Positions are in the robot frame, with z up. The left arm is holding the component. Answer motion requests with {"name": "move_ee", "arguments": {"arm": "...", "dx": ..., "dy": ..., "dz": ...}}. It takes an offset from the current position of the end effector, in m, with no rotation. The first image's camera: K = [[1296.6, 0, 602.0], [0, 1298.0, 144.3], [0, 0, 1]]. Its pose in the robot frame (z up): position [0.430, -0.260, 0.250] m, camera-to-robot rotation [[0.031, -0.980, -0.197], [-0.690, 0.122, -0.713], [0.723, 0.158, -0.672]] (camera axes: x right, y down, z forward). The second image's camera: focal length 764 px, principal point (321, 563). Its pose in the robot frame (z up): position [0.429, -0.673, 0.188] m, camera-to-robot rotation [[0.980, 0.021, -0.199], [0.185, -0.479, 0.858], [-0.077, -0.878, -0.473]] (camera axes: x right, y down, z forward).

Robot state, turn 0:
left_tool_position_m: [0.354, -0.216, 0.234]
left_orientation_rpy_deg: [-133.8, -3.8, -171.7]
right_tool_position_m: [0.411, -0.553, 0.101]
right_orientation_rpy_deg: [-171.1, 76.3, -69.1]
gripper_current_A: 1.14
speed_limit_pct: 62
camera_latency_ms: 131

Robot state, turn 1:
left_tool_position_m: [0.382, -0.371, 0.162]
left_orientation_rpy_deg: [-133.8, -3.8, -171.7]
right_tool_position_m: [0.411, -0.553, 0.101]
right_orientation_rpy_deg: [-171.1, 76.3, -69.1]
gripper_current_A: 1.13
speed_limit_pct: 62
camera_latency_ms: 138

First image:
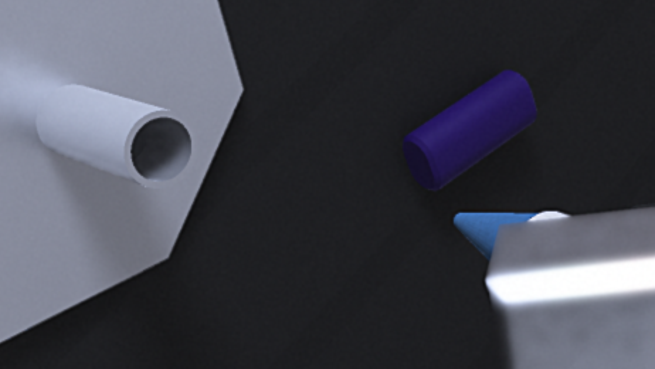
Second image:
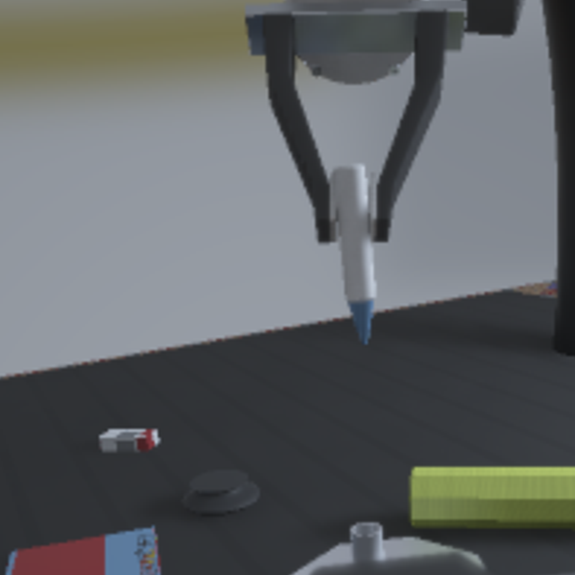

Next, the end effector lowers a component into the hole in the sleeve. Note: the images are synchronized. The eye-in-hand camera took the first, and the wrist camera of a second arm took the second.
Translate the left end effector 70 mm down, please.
{"name": "move_ee", "arguments": {"arm": "left", "dx": 0.000, "dy": 0.000, "dz": -0.070}}
